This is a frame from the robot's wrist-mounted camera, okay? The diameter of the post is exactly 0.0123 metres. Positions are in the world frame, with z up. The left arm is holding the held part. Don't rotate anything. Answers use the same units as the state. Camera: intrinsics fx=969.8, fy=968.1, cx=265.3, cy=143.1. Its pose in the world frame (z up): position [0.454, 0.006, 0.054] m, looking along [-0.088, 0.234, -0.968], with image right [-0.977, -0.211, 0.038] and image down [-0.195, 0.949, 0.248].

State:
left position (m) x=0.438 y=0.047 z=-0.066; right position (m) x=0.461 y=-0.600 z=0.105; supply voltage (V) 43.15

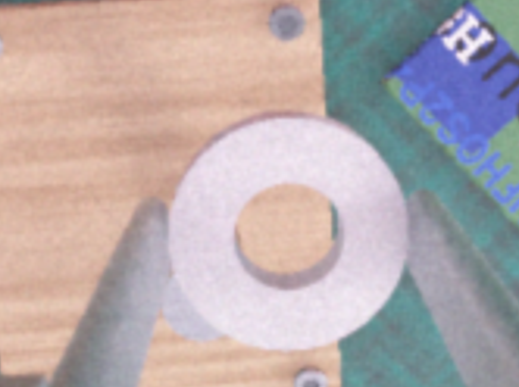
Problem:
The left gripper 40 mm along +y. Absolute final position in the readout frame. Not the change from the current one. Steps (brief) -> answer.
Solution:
Now at x=0.438 y=0.047 z=-0.066
Move by x=0.000 y=0.040 z=0.000
x: 0.438 + 0.000 = 0.438
y: 0.047 + 0.040 = 0.087
z: -0.066 + 0.000 = -0.066
So: x=0.438 y=0.087 z=-0.066
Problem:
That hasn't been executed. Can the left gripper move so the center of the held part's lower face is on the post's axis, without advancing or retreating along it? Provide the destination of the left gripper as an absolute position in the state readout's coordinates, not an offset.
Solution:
x=0.446 y=0.065 z=-0.066
